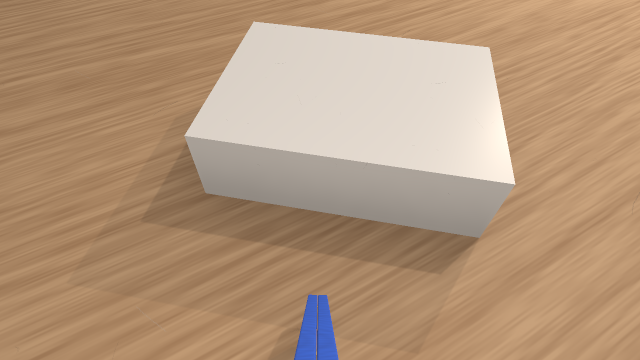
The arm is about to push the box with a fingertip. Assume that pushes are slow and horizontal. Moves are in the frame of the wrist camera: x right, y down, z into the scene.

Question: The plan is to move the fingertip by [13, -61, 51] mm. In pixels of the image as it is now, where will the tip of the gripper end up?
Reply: [343, 155]

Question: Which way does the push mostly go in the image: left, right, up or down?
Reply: up

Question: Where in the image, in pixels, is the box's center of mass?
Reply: [353, 117]

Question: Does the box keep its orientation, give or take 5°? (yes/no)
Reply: yes

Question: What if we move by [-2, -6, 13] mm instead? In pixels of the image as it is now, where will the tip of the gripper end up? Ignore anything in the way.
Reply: [312, 281]

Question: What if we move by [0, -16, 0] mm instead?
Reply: [317, 266]
